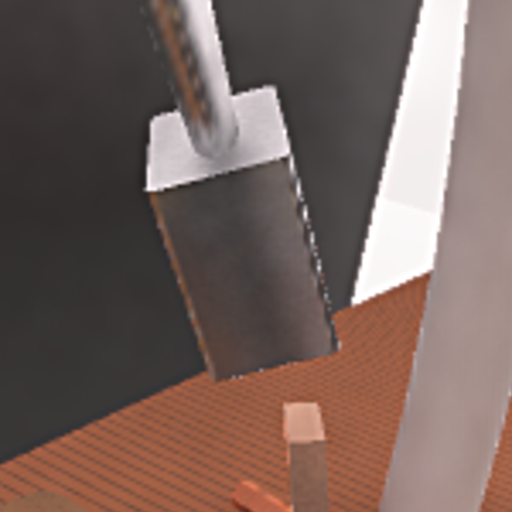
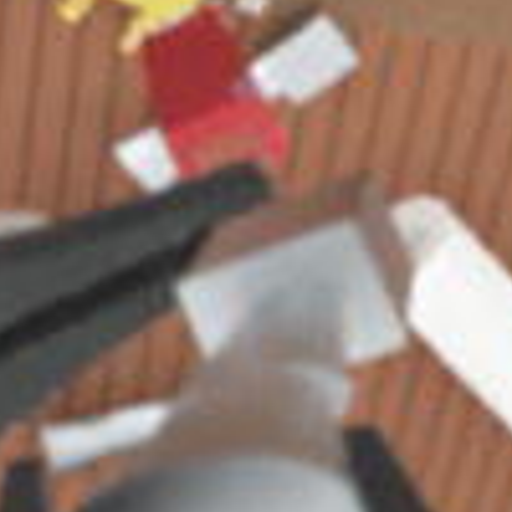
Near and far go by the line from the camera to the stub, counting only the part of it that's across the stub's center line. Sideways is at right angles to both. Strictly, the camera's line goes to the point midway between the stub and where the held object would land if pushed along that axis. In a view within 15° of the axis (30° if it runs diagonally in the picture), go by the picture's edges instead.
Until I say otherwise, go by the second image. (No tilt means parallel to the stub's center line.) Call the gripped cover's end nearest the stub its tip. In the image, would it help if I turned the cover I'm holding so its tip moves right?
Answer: No
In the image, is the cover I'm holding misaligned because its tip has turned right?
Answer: Yes
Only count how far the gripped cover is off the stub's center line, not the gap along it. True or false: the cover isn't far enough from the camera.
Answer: True
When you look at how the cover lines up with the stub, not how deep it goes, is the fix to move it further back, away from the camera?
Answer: Yes
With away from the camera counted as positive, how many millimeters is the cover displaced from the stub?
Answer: -3.2 mm
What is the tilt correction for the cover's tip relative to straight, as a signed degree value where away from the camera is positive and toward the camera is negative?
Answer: -10°
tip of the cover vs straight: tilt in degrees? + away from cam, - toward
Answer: +10°
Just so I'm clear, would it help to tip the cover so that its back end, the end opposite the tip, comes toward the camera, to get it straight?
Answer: No
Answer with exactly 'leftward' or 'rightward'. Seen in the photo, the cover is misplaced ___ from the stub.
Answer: rightward
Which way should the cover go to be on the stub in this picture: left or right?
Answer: left
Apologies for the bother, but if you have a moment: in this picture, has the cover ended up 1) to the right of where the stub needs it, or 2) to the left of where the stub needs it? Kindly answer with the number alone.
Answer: 1
